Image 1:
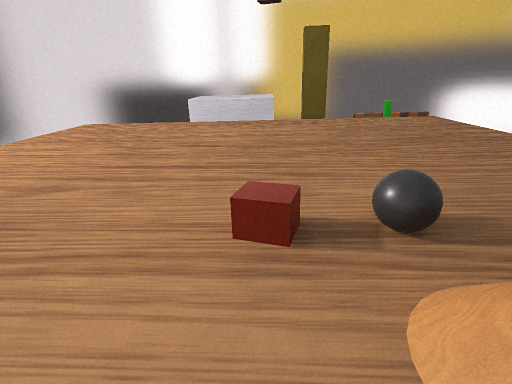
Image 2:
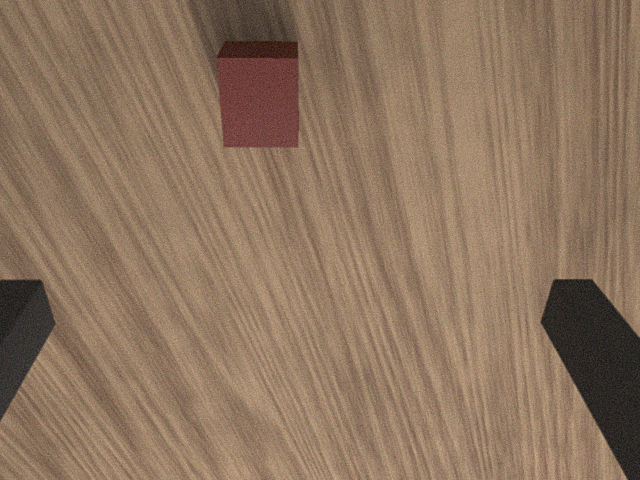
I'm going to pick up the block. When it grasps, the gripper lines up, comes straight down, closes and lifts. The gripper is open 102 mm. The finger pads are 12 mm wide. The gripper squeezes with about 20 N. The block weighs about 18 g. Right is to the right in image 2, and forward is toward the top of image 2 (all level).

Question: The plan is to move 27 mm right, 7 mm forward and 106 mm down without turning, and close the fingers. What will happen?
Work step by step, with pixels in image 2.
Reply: Open fingertips: (234, 99) and (516, 102)
Their height above the table: 13 mm
Way in: a finger hits the block at (222, 126).
Answer: A finger hits the block on the way in.

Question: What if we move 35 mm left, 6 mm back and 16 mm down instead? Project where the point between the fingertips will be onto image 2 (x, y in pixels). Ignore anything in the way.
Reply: (153, 284)

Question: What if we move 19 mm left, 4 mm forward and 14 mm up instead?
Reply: (197, 336)

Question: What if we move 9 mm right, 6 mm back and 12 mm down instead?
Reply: (339, 289)

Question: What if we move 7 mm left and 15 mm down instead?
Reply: (271, 260)

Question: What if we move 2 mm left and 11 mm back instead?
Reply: (294, 342)

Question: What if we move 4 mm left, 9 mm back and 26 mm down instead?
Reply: (286, 266)

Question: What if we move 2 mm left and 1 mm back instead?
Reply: (292, 307)
